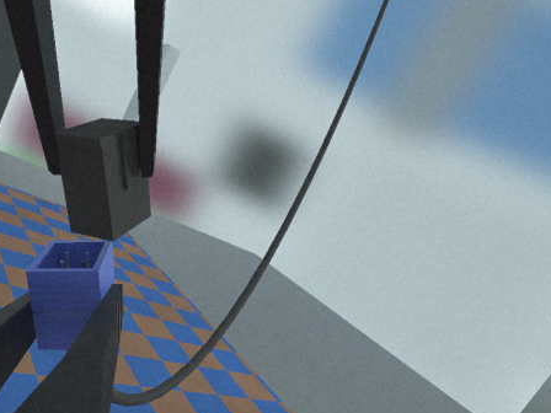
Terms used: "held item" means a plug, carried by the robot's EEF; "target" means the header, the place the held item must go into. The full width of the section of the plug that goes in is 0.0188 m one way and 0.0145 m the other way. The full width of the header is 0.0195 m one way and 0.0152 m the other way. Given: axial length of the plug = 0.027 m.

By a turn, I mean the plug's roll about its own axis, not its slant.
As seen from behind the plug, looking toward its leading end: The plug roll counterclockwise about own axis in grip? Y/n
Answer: No
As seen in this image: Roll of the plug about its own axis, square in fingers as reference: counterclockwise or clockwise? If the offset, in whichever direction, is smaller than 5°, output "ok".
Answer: Clockwise
